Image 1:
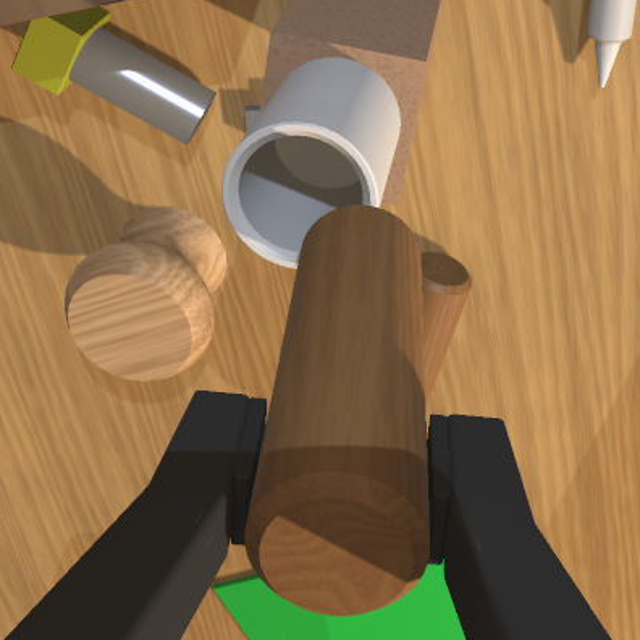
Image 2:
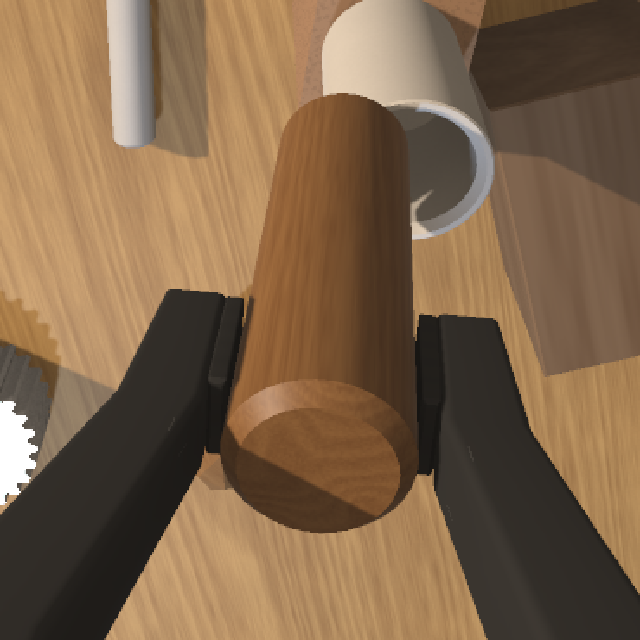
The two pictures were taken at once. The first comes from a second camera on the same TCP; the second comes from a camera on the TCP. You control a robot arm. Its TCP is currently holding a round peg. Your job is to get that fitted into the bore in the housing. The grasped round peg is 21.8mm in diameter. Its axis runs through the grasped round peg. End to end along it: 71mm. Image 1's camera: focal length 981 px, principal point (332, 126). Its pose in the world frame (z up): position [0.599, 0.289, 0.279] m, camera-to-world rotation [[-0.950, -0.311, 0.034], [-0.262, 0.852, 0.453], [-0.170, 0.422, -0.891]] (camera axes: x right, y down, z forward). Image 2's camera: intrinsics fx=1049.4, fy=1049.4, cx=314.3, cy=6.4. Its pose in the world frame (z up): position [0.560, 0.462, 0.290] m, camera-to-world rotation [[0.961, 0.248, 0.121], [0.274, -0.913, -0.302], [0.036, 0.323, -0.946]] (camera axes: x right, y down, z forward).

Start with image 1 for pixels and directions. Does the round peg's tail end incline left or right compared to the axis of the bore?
Right

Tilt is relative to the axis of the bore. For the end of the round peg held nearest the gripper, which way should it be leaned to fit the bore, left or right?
left

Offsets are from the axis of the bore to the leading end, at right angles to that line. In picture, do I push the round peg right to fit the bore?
No

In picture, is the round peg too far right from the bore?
Yes

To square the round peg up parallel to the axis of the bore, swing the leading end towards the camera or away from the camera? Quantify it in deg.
0.9 deg away

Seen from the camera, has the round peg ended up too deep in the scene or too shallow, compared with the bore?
Too deep

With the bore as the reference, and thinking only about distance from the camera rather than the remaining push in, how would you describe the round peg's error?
Further from the camera than the target
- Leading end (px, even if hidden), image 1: (360, 253)
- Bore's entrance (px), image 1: (298, 198)
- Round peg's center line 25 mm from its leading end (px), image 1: (354, 331)
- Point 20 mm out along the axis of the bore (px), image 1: (276, 246)
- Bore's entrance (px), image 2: (411, 173)
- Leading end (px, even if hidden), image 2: (344, 145)
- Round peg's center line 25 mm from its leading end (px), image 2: (337, 229)
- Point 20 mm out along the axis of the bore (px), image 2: (425, 243)
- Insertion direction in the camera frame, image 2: [-0.02, -0.42, 0.91]
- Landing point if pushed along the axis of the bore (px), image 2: (343, 133)
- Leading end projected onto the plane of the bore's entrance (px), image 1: (363, 244)

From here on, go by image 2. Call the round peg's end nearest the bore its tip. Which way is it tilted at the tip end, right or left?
right

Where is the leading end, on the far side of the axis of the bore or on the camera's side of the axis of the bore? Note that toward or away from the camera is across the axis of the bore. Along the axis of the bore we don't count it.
Camera's side
